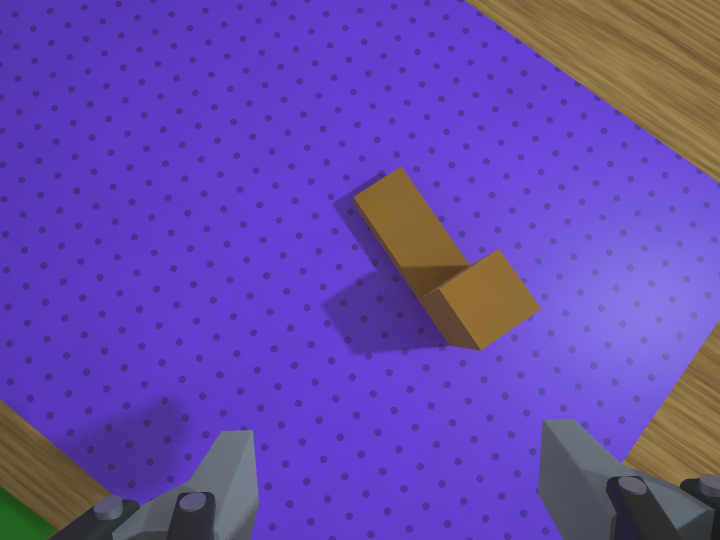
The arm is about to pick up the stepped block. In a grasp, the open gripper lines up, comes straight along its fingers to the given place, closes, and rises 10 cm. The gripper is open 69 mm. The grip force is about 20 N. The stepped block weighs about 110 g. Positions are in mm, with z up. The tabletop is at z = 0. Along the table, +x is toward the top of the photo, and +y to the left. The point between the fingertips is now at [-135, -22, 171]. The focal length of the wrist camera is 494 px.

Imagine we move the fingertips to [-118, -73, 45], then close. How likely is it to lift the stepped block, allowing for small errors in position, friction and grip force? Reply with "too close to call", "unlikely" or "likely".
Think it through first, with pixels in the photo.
Open fingertips: [408, 363] and [545, 359]
Their height above the table: 45 mm
Way in: clear.
The fingers overlap it by 8 mm from their tips.
They only catch its edge, so the first finger pushes it aside.
Answer: unlikely
